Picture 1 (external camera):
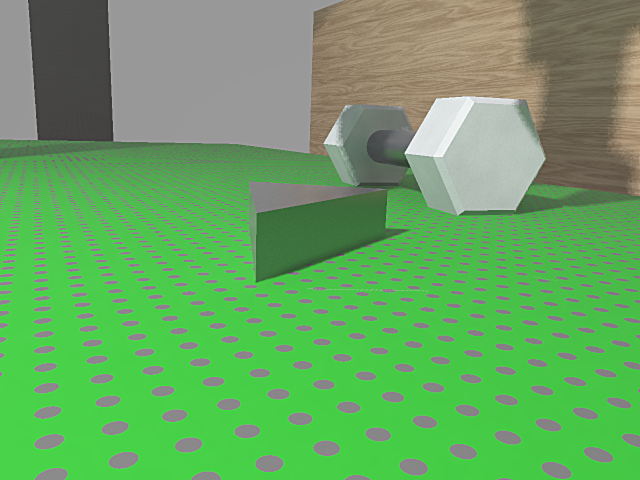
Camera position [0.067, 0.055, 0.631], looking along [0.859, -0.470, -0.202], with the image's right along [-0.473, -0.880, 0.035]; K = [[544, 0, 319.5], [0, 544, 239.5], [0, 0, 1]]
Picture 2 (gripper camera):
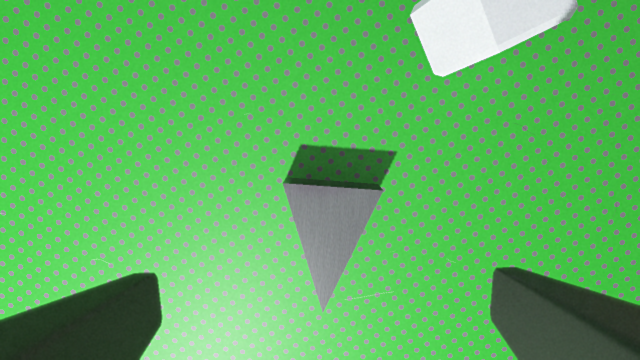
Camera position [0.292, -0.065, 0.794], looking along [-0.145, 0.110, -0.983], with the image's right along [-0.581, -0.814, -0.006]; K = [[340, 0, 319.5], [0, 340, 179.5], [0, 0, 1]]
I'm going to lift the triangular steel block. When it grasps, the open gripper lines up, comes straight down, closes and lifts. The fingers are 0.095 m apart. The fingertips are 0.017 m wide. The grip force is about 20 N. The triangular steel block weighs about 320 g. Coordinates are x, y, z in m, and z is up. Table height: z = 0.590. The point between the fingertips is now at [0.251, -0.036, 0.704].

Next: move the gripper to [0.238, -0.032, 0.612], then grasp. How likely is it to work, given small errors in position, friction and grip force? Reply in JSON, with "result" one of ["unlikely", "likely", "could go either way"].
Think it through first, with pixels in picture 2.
Open fingertips: [246, 233] and [416, 230]
Their height above the table: 0.022 m
Way in: clear.
Between the pads: nothing. They close 0.003 m short of it.
Answer: {"result": "unlikely"}

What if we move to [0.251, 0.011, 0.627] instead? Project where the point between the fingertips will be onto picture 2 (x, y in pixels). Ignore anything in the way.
[250, 267]

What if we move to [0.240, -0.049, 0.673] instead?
[368, 254]
